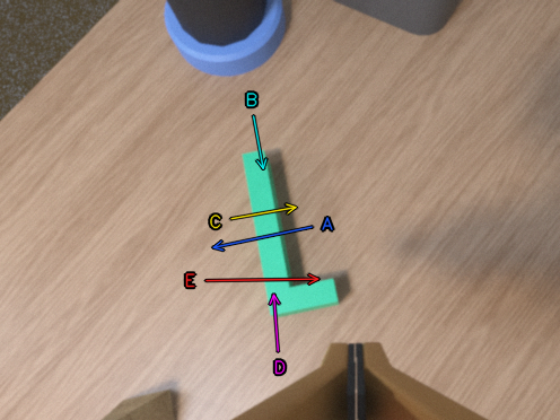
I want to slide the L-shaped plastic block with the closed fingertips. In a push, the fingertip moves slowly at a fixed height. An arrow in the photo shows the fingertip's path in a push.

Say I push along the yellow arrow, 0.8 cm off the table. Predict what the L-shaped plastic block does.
It slides, and turns clockwise by about 40° (seen from above).

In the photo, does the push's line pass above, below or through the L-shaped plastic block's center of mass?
Above it

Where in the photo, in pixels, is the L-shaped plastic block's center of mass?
(279, 246)

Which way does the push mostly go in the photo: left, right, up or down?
right

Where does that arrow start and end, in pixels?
From (231, 218) to (295, 207)
